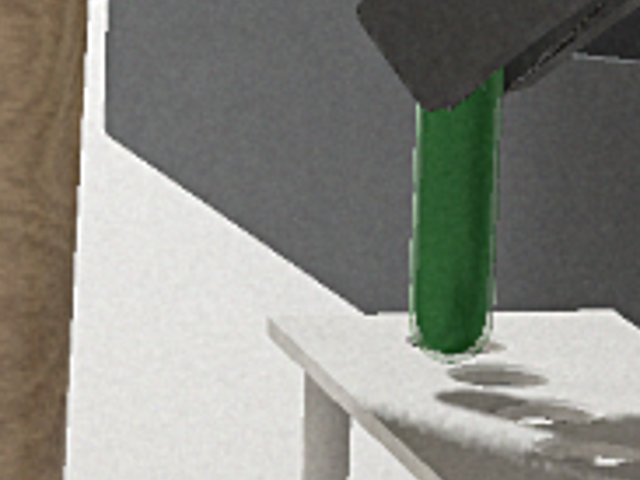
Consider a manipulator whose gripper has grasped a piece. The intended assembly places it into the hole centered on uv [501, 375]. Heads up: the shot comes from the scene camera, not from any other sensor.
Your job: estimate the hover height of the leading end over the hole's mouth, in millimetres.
2.9 mm
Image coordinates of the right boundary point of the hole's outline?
[551, 377]
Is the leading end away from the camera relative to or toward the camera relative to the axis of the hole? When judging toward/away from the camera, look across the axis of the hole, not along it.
toward
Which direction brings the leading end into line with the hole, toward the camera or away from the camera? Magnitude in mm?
away, 8.2 mm
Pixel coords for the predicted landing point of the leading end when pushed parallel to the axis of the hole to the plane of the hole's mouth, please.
[448, 391]
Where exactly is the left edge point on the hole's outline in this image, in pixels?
[451, 373]
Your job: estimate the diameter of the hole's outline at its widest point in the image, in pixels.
100 px
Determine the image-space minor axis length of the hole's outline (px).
22 px
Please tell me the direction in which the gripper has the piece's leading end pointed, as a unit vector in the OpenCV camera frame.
[-0.04, 0.98, 0.17]
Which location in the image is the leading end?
[449, 361]
